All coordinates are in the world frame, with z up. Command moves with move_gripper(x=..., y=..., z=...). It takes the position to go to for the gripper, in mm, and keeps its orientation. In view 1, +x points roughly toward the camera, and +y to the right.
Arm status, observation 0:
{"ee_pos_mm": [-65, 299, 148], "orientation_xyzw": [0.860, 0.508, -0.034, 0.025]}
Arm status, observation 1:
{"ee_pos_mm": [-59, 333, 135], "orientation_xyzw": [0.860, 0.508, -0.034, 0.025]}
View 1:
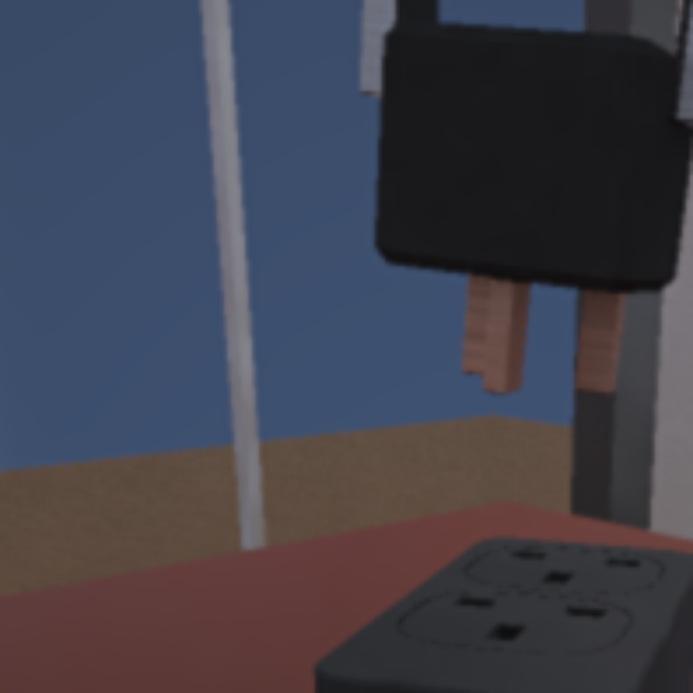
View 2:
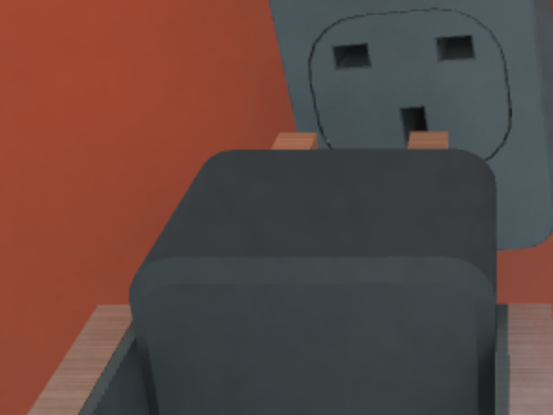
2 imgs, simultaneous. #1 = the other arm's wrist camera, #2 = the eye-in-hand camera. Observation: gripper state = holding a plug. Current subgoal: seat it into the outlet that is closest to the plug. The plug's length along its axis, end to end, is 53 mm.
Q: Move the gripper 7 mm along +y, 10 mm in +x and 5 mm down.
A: move_gripper(x=-49, y=340, z=130)
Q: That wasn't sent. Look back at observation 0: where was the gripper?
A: [-65, 299, 148]
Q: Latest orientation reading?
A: [0.860, 0.508, -0.034, 0.025]
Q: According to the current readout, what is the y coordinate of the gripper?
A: 333 mm
